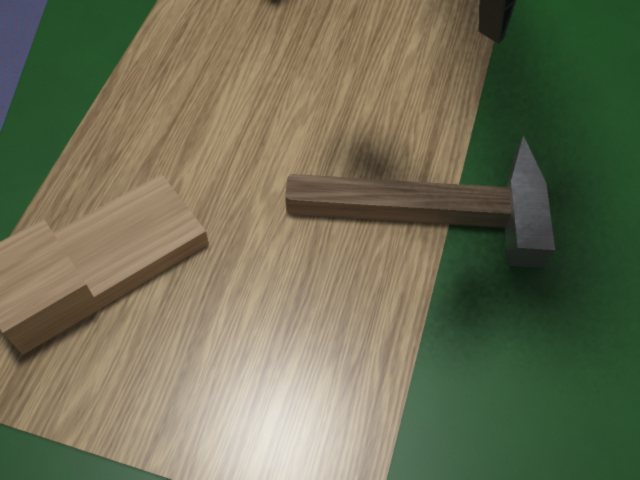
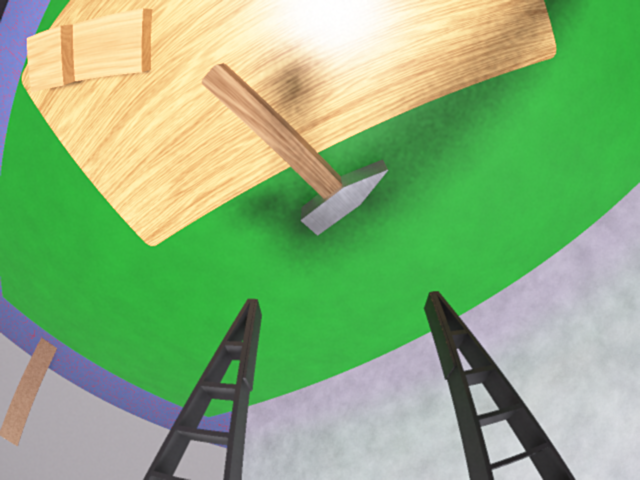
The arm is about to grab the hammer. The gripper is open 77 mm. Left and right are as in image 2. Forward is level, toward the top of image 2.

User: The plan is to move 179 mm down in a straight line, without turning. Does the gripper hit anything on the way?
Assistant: Yes
